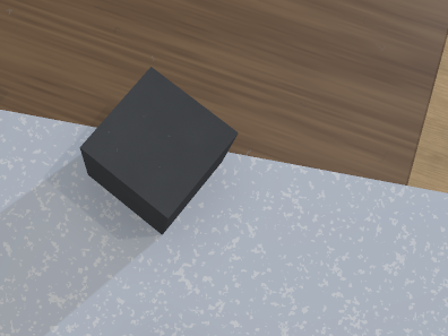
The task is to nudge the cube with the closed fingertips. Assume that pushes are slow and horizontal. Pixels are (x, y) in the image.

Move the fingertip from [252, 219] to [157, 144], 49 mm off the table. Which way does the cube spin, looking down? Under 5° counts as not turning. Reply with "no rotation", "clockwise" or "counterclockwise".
no rotation
